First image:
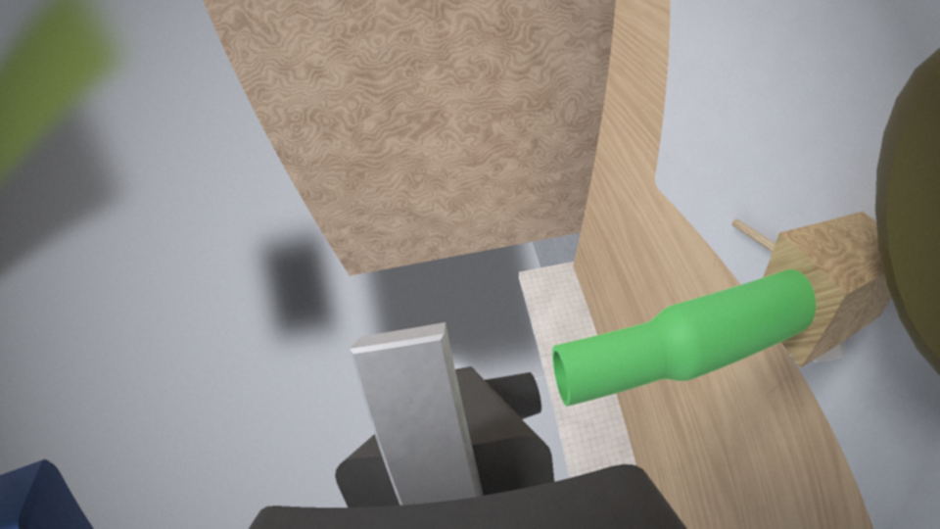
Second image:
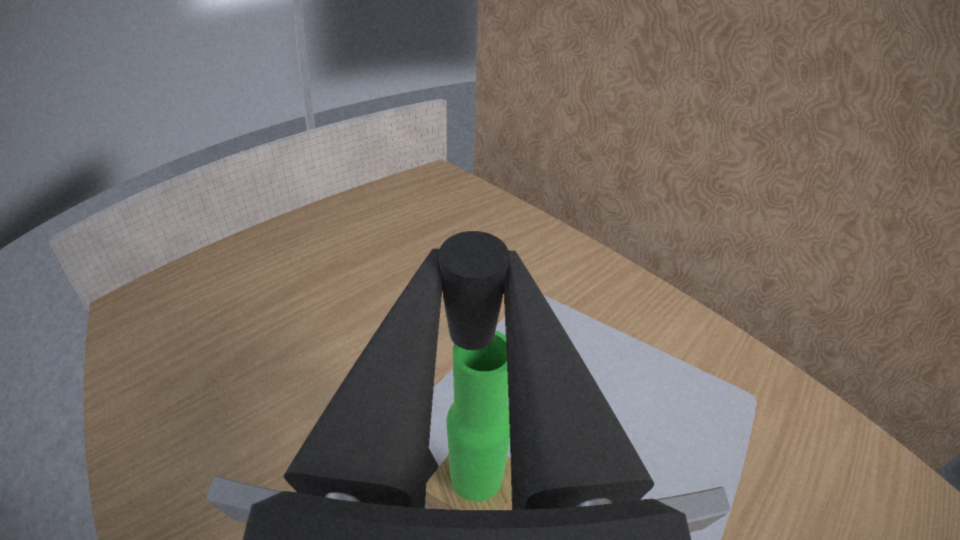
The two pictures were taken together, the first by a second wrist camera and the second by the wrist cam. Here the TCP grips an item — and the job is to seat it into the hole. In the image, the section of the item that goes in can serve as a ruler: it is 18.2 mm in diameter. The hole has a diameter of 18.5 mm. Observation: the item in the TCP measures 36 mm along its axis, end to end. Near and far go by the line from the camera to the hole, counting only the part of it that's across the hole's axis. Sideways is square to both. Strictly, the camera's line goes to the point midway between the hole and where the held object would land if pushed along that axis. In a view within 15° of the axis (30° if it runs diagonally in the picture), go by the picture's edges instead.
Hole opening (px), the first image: [560, 376]
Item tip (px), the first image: [534, 392]
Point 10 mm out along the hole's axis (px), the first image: [532, 382]
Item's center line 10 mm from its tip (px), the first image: [507, 399]
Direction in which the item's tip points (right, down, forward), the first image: [0.98, -0.19, 0.11]
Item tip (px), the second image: [472, 331]
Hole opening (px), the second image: [483, 351]
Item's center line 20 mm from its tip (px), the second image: [472, 292]
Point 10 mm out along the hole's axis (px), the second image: [484, 332]
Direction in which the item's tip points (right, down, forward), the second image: [-0.03, 0.71, 0.70]
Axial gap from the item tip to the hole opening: 9.9 mm
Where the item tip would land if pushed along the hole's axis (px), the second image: [471, 350]
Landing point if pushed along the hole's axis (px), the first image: [561, 386]

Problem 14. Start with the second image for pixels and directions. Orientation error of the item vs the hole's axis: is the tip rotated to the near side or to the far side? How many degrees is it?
6.2 degrees to the far side

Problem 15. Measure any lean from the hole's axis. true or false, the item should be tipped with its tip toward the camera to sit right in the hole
true

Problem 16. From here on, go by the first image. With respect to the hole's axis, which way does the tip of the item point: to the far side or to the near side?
Far side

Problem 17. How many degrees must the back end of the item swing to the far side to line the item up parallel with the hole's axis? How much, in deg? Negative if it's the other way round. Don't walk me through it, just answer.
5.6
